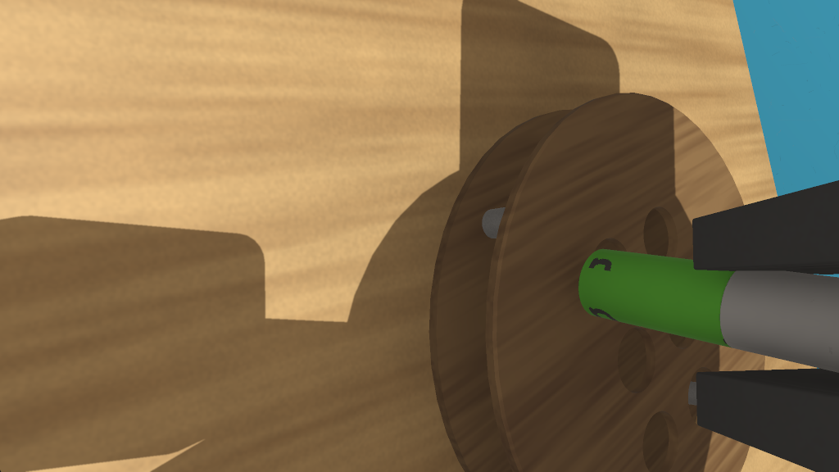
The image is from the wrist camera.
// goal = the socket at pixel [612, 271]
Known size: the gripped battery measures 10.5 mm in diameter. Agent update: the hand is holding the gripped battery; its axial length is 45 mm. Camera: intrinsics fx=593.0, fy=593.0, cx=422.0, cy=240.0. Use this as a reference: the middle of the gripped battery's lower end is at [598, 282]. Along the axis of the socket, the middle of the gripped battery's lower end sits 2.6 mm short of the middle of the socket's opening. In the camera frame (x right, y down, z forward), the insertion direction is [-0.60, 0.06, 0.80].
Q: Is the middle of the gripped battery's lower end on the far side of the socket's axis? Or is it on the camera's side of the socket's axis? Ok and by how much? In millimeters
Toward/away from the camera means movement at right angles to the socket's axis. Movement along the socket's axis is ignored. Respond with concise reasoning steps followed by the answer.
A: Tip at [598, 282], socket at [612, 271]
Gap along the axis ≈ 2.6 mm
Pushed straight in, it lands at [584, 282]
Its miss has a component of 27.9 px towards the camera
Scale that way ≈ 3.8 px/mm
Offset = 27.9 / 3.8 = 7.3 mm
Answer: 7.3 mm to the camera's side
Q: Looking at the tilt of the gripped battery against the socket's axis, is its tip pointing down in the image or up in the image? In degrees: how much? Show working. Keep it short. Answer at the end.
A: Tip at [598, 282]
30 mm back along its center line: [815, 320]
If it were straight, that would be at [816, 280]
The difference has a component of 39.7 px down in the image
At about 8.74 px/mm, that's 39.7 / 8.74 = 4.5 mm
Its back end leans asin(4.5 / 30) = 9° that way, so its tip points up in the image
Answer: 9° up
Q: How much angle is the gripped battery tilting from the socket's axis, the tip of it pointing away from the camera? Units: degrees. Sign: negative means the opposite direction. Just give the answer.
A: 0
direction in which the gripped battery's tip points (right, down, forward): [-0.59, -0.09, 0.80]
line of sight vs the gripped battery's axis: 54°
